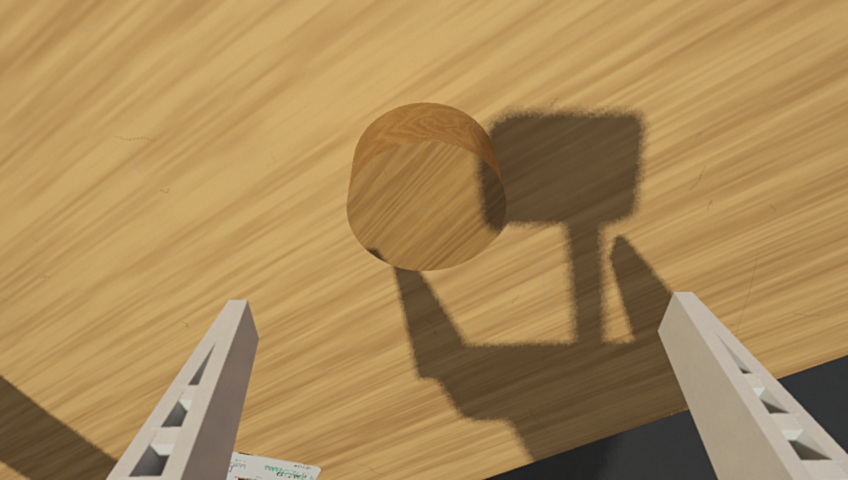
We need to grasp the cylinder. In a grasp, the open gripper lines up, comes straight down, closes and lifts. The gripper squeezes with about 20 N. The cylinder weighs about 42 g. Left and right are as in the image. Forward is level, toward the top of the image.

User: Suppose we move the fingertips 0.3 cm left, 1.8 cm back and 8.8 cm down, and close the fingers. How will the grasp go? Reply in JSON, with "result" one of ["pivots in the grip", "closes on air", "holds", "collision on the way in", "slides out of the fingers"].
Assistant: {"result": "holds"}
